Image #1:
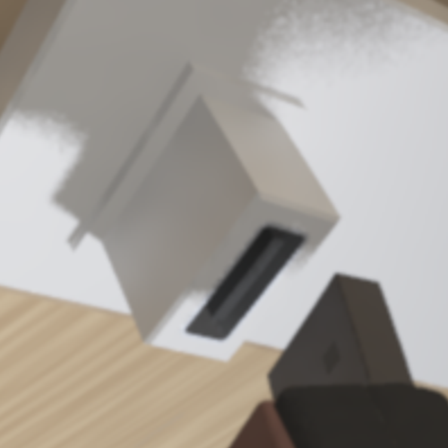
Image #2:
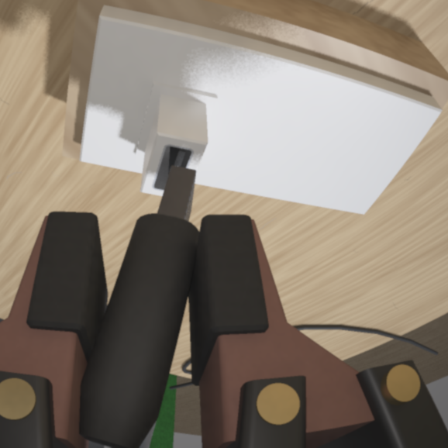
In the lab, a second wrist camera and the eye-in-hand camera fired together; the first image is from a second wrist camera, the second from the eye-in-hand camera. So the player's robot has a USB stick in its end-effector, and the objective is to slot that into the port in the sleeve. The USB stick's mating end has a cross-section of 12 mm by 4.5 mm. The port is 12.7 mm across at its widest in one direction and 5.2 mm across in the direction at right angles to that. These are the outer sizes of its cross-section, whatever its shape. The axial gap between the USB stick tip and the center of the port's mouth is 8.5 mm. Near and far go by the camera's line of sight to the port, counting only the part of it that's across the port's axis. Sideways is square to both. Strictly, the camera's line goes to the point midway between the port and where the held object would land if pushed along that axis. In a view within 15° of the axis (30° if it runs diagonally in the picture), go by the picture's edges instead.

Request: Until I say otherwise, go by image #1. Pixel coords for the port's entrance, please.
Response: [244, 285]
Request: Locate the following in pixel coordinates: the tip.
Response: [321, 328]
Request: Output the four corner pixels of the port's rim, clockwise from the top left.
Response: [264, 223], [307, 236], [224, 341], [181, 332]
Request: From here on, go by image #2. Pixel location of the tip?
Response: [182, 188]
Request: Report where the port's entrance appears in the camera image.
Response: [171, 170]
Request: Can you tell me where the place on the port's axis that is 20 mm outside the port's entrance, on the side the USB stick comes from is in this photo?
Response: [167, 252]
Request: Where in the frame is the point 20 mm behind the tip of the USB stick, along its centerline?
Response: [156, 284]
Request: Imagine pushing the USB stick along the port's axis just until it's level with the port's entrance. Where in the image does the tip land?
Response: [182, 157]
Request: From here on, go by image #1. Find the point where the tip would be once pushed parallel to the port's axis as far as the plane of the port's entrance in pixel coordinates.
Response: [281, 252]
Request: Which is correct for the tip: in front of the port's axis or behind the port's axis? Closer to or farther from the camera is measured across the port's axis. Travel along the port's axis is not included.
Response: In front
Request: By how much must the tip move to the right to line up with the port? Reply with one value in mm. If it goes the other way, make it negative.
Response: -4
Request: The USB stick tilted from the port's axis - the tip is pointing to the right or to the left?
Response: Right
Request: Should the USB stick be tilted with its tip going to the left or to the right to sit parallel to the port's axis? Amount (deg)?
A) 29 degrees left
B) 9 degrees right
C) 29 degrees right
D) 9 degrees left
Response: D
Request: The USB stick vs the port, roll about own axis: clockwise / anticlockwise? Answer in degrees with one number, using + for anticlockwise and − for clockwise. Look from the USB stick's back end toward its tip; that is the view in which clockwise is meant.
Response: 11
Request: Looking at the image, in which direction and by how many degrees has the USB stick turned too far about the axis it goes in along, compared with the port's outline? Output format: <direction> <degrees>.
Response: counterclockwise 11
